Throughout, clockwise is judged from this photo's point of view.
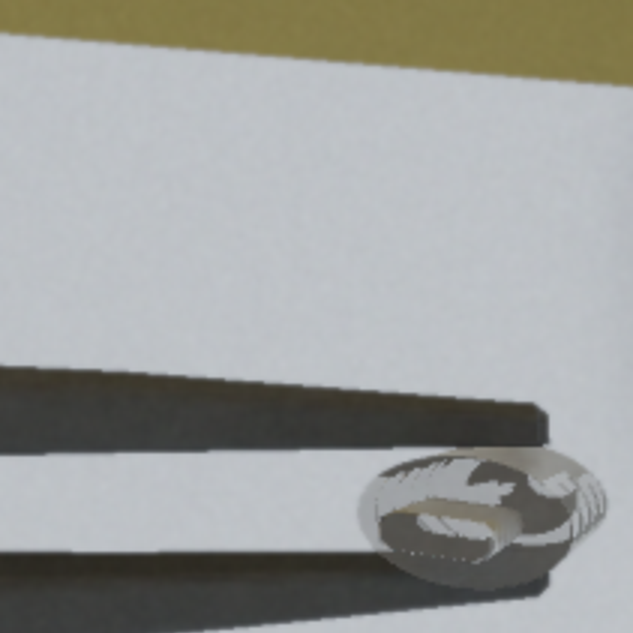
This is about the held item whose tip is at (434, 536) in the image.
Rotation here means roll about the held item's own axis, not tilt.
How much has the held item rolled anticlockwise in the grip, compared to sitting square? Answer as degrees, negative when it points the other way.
-7
